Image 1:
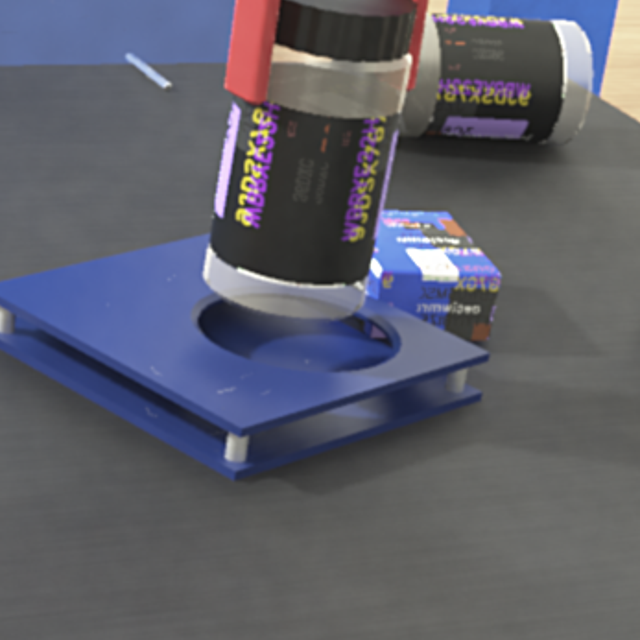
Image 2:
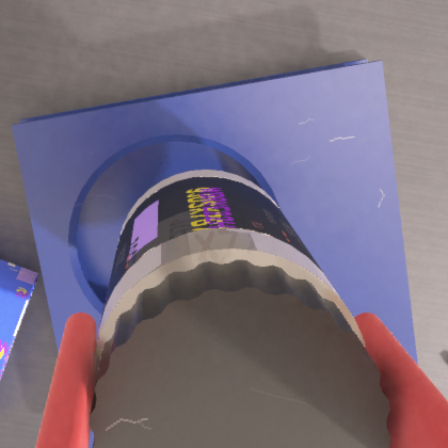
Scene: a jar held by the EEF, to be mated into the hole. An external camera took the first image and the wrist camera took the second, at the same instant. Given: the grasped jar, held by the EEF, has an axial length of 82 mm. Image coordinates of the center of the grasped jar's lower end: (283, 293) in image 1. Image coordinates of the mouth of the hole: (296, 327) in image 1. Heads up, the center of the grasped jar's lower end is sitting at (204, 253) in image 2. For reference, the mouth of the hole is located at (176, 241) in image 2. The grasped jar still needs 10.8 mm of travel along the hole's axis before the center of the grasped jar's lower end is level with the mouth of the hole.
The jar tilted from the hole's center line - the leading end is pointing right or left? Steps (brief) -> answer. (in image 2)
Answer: Leading end at (204, 253)
50 mm back along its center line: (220, 335)
If it were straight, that would be at (229, 335)
The difference has a component of 8.7 px left
At about 5.58 px/mm, that's 8.7 / 5.58 = 1.6 mm
Its rear end leans asin(1.6 / 50) = 2° that way, so its leading end points right
Answer: right
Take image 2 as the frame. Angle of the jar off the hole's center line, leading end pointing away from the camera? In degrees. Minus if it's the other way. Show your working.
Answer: If it were straight, the jar would be seen about 18° from end-on
It's seen about 17° from end-on
Its rear end leans 18 - 17 = 1° towards the camera, so its leading end points away from the camera
Answer: 1
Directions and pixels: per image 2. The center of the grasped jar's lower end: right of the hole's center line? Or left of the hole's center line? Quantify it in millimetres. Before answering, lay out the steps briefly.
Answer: Leading end at (204, 253), hole at (176, 241)
Gap along the axis ≈ 10.8 mm
Pushed straight in, it lands at (200, 241)
Its miss has a component of 23.9 px right
Scale that way ≈ 3.81 px/mm
Offset = 23.9 / 3.81 = 6.3 mm
Answer: 6.3 mm right
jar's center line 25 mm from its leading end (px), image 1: (299, 204)
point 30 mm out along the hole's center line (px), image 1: (312, 223)
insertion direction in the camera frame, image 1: [-0.13, 0.91, 0.40]
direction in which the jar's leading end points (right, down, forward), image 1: [-0.16, 0.91, 0.39]
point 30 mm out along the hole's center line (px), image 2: (183, 279)
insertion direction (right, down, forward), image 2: [0.00, -0.17, 0.99]
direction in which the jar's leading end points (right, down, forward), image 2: [0.03, -0.17, 0.99]
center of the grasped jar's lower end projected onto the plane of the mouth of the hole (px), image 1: (277, 330)
